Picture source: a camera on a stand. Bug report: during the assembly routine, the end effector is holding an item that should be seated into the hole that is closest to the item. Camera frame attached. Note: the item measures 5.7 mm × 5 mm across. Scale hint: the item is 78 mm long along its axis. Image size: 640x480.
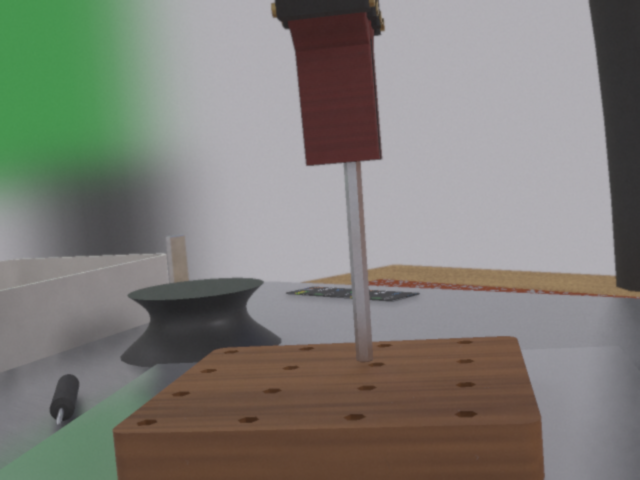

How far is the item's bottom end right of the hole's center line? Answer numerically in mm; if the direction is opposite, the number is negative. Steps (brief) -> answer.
Lower end at (364, 360), hole at (376, 364)
Gap along the axis ≈ 1.4 mm
Pushed straight in, it lands at (365, 365)
Its miss has a component of 11.3 px left
Scale that way ≈ 2.99 px/mm
Offset = 11.3 / 2.99 = 3.8 mm
Final answer: -3.8
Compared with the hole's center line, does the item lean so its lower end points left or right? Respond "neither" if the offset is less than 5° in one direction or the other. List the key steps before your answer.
Lower end at (364, 360)
50 mm back along its center line: (355, 212)
If it were straight, that would be at (353, 212)
The difference has a component of 1.8 px right
At about 3.02 px/mm, that's 1.8 / 3.02 = 0.6 mm
Its rear end leans asin(0.6 / 50) = 1° that way, so its lower end points left
Final answer: neither
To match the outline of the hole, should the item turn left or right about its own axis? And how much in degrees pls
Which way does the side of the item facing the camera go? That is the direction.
Unclear from this view: somewhere between 21° left and 7° right. A closer look or another angle would help.
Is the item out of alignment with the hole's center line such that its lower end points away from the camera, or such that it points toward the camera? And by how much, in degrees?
Toward, 1°
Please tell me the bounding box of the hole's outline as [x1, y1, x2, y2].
[367, 362, 385, 366]
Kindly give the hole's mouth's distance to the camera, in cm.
27.9 cm
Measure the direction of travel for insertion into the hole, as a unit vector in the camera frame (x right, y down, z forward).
[0.08, 0.99, 0.08]
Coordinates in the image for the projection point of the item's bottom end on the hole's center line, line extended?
(376, 360)
